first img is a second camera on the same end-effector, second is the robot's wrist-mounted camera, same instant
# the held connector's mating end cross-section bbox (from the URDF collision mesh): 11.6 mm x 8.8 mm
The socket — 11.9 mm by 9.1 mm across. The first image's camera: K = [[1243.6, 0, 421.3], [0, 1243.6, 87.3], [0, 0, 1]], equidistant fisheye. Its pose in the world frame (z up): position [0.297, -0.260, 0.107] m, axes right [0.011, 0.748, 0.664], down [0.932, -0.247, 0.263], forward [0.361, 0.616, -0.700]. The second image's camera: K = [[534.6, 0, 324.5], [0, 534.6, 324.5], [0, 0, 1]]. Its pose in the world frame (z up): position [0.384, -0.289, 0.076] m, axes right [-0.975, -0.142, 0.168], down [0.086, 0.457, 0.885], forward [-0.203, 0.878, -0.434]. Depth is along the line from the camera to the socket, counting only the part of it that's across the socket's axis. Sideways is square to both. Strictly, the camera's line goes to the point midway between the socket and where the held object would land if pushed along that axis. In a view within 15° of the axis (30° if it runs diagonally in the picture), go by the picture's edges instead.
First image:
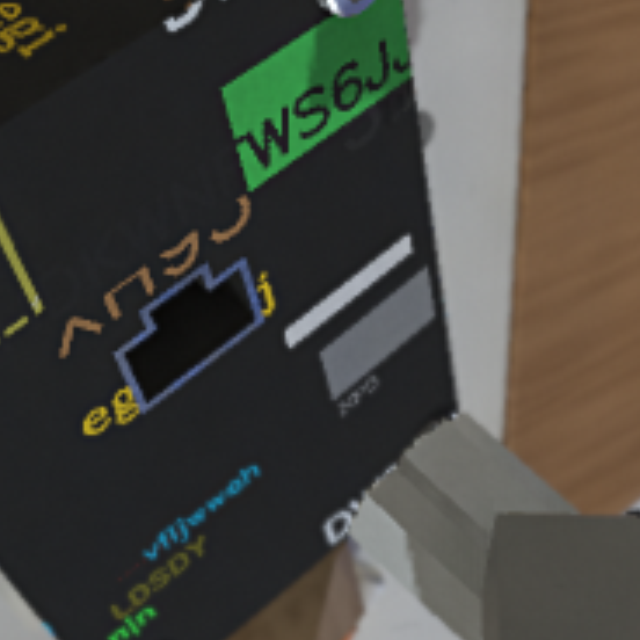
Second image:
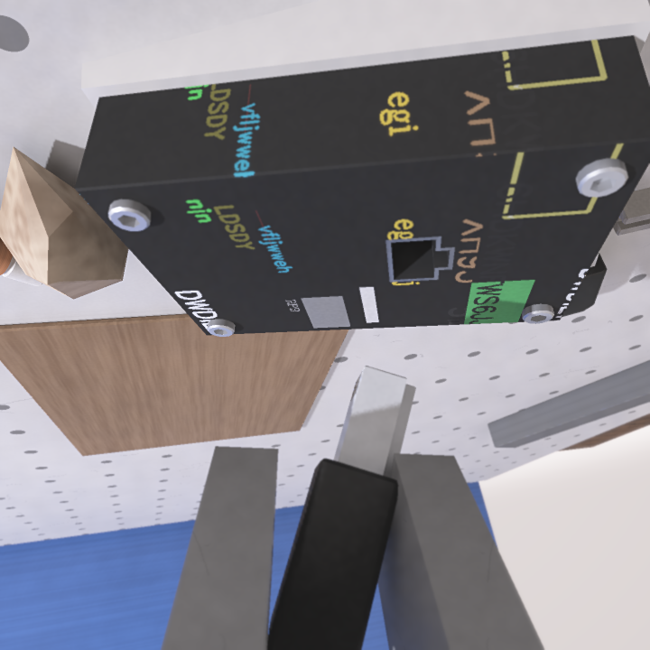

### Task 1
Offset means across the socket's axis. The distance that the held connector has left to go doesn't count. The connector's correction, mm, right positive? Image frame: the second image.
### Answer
6.1 mm
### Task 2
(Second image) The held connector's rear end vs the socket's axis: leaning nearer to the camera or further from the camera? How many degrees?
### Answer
Further, 2.1 degrees
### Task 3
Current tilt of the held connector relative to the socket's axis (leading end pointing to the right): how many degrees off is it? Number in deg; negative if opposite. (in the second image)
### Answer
+15.6
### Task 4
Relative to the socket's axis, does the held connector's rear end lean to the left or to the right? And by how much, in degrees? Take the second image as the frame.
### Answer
Left, 15.6 degrees
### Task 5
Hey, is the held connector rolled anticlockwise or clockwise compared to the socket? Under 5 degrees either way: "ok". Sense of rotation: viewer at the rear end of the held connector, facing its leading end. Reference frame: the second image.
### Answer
Clockwise
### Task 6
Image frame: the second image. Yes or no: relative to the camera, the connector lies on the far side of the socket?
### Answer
Yes
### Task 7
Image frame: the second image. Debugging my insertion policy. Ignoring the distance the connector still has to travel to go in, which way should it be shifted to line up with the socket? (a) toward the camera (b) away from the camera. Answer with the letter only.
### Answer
a
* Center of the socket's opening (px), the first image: (192, 336)
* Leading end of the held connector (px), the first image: (404, 470)
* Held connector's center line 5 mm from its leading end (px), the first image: (451, 513)
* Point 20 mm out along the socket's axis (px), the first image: (357, 482)
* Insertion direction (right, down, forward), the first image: [-0.70, -0.42, 0.58]
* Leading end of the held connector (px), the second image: (379, 379)
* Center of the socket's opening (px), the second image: (413, 260)
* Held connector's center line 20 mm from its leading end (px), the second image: (345, 506)
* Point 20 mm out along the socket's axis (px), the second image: (419, 376)
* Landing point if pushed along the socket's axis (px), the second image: (377, 278)
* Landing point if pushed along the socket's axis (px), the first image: (255, 344)
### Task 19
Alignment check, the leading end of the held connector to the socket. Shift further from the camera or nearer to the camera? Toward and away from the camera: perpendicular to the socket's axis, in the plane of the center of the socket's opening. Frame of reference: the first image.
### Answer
Nearer
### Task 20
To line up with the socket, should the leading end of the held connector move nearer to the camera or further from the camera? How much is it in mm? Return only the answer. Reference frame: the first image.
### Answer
Nearer, 7.5 mm
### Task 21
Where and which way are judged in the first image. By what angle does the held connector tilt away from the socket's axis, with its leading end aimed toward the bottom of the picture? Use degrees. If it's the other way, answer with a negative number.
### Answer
-3.2
